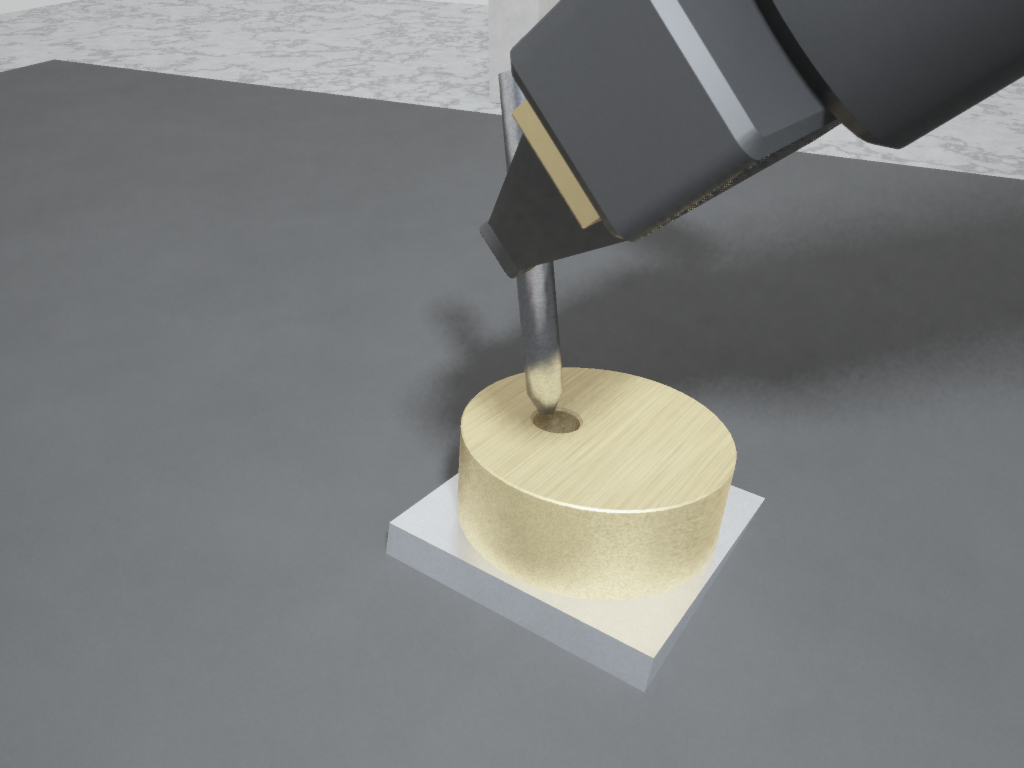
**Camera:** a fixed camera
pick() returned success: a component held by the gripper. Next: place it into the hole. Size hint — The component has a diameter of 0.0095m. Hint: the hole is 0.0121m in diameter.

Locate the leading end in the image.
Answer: (546,412)
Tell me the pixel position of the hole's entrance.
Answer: (556,419)
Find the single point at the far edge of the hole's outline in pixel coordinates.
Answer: (557,408)
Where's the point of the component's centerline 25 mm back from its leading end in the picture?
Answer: (538,316)
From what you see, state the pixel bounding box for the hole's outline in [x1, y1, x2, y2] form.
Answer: [533, 407, 580, 431]
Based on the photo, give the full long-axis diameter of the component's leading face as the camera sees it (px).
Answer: 15
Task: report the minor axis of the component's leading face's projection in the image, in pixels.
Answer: 4
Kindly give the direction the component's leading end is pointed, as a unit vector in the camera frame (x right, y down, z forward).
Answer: [0.09, 0.97, 0.23]
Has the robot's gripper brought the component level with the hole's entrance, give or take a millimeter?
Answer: yes
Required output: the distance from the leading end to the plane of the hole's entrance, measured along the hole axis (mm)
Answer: 0.7
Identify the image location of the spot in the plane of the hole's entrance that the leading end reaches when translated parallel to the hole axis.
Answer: (546,415)
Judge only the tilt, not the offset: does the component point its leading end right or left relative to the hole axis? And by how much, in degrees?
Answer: 10 deg right
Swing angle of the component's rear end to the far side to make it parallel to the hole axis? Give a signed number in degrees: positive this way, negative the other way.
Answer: -14
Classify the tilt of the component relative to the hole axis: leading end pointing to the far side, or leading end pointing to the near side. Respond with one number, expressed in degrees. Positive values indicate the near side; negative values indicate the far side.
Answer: 14
